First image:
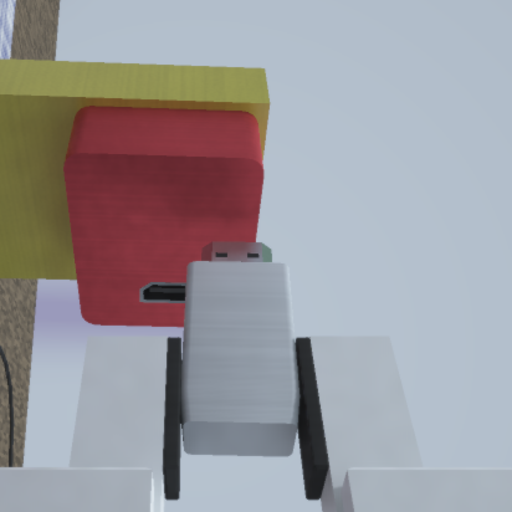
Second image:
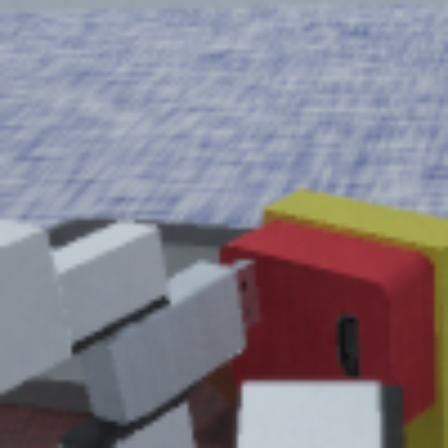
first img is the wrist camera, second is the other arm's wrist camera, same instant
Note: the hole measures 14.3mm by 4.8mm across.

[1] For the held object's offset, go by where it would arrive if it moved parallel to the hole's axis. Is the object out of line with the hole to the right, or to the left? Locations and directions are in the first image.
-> right
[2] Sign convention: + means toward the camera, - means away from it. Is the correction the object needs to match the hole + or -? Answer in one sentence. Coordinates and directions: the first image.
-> The correction is -.
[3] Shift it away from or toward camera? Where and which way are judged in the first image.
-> Away
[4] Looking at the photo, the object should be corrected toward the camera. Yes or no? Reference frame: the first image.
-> No
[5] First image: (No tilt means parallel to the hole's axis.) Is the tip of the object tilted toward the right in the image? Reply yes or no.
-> yes
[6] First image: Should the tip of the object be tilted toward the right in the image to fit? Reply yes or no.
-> no
